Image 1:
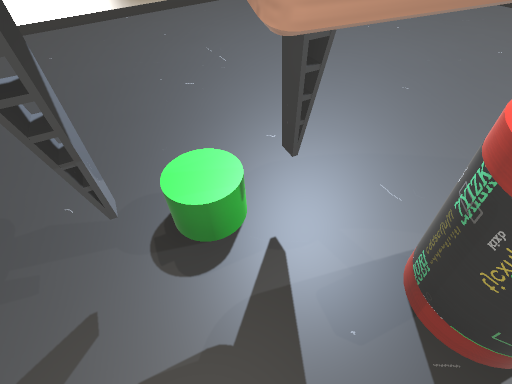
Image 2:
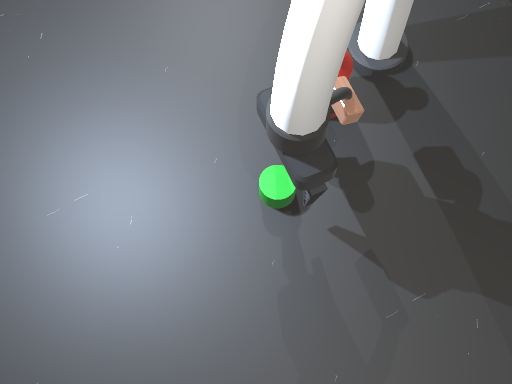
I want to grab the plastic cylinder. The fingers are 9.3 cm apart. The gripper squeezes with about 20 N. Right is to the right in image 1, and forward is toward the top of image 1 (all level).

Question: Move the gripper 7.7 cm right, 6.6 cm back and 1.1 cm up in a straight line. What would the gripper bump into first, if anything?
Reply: The bottle
